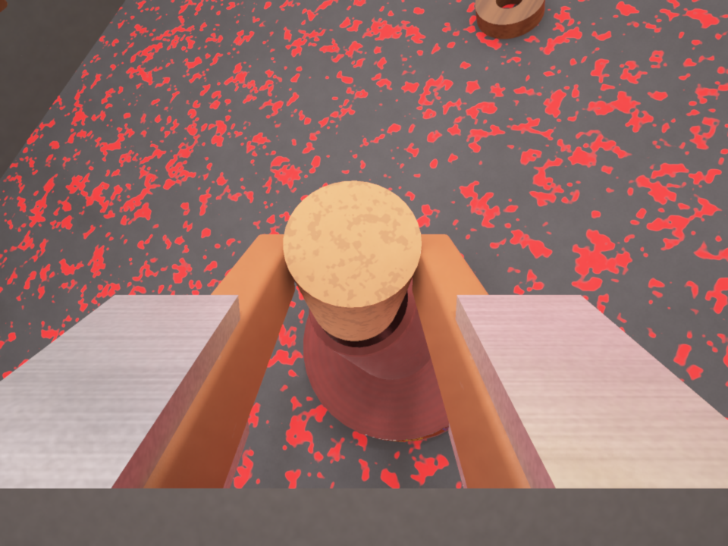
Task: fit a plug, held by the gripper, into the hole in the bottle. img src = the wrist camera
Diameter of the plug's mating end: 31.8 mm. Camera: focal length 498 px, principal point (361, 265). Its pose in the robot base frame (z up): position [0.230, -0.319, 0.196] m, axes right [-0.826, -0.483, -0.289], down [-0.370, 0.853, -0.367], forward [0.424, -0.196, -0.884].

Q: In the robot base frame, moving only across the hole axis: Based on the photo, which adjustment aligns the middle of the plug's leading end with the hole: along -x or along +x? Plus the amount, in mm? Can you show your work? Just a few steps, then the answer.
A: Move right ≈ 0.2 mm, along [-0.86, -0.50, 0.00]
Move down in the image ≈ -0.9 mm, along [-0.50, 0.86, 0.00]
x: 0.2 × -0.86 + -0.9 × -0.5 = 0.3 mm
=> 0.3 mm +x
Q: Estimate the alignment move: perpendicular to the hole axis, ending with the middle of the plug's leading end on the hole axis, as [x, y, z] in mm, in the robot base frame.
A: [0.3, -0.9, 0.0]
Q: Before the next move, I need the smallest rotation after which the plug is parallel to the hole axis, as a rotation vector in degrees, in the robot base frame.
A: [-7, 15, 0]
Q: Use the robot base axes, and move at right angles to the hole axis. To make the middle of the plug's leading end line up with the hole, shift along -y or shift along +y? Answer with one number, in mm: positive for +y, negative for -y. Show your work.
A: Move right ≈ 0.2 mm, along [-0.86, -0.50, 0.00]
Move down in the image ≈ -0.9 mm, along [-0.50, 0.86, 0.00]
y: 0.2 × -0.5 + -0.9 × 0.86 = -0.9 mm
=> -0.9
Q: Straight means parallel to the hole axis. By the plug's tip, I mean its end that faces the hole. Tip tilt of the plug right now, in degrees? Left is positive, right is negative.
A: +17°
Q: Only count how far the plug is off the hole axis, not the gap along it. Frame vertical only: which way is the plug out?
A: Toward the bottom
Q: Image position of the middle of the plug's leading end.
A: (354, 296)
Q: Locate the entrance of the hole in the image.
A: (361, 300)
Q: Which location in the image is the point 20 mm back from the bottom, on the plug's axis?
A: (353, 275)
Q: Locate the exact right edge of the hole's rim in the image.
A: (408, 295)
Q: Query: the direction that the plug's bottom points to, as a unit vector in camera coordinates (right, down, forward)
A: [0.00, 0.36, 0.93]
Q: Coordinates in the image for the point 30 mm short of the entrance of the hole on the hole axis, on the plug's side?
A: (330, 267)
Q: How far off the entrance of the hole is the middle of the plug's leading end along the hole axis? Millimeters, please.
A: 6.4 mm
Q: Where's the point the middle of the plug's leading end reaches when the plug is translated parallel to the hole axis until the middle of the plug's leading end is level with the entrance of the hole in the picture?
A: (360, 302)
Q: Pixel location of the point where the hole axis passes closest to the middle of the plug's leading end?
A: (355, 294)
